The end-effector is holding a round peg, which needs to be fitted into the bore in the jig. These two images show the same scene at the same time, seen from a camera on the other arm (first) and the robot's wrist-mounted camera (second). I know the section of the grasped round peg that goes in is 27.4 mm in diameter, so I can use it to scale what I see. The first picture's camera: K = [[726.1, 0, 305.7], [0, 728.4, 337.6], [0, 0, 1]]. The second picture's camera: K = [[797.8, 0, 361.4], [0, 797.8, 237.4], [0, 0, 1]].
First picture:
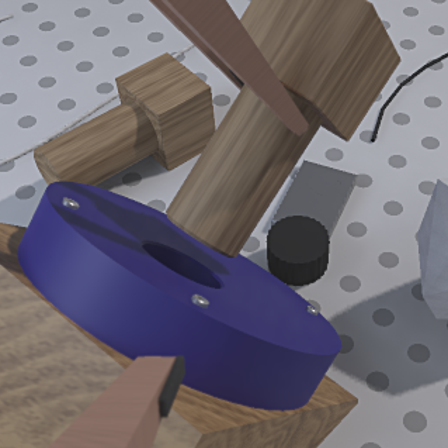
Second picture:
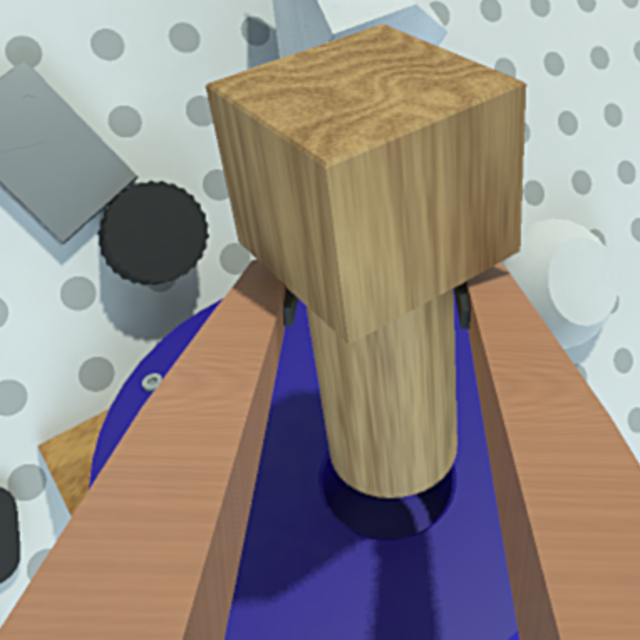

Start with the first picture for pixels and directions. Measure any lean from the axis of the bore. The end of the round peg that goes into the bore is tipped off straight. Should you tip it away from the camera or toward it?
away
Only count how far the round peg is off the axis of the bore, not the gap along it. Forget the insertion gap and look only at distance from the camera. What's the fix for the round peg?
Move it away from the camera.
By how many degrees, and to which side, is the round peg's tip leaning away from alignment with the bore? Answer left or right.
4 degrees, left
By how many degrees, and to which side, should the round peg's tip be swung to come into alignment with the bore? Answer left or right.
4 degrees, right
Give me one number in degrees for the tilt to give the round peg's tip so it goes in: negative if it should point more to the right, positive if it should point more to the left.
-4°
